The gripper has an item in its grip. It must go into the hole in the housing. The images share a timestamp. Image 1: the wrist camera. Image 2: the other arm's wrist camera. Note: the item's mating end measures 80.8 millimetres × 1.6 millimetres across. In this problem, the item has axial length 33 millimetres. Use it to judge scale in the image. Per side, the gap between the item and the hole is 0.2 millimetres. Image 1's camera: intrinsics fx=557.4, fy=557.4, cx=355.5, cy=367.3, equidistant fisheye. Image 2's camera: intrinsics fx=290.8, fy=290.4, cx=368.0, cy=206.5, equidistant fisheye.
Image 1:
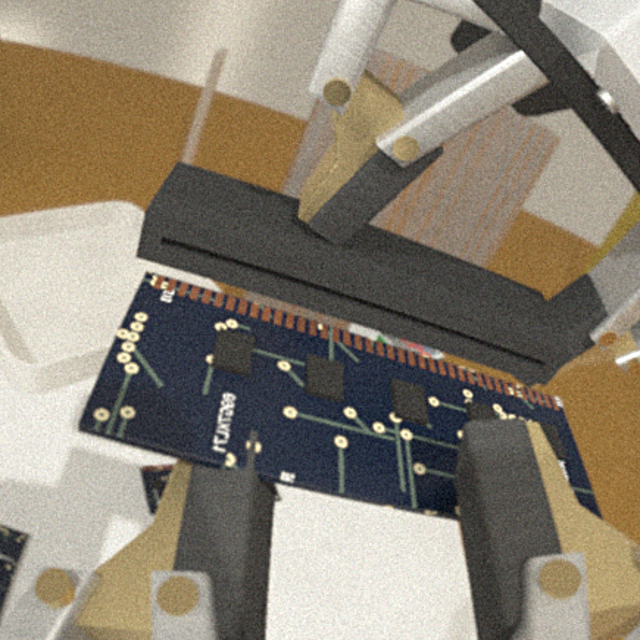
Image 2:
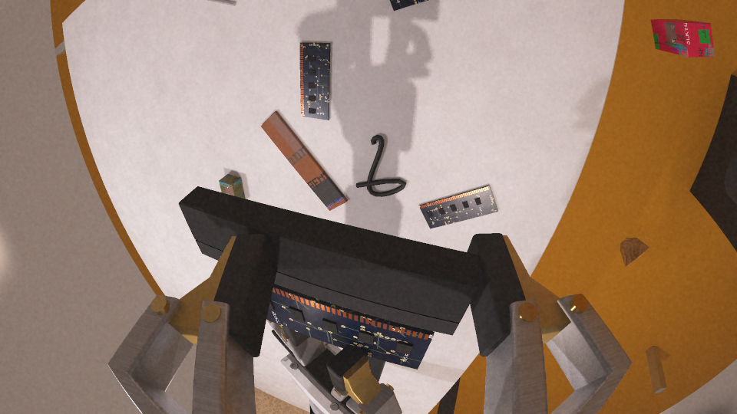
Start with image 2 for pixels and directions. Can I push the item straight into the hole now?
Yes. It's lined up and straight, so slide it straight in.

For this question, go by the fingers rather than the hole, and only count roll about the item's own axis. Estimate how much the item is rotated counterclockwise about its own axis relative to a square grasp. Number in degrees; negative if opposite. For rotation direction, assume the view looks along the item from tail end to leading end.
-25.0
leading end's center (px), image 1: (375, 342)
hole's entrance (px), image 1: (372, 306)
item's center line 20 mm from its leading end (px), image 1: (382, 430)
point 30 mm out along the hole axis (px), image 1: (382, 427)
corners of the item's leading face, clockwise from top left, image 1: (157, 272), (552, 395), (547, 400), (155, 280)
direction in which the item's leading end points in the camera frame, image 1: [-0.03, -0.67, 0.74]
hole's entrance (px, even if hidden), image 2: (312, 282)
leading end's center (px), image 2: (316, 300)
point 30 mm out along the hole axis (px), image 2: (322, 326)
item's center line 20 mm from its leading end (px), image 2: (322, 327)
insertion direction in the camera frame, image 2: [0.02, -0.78, -0.63]
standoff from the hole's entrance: 10.4 mm
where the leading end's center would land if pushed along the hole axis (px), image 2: (312, 282)
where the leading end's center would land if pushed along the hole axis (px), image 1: (372, 307)
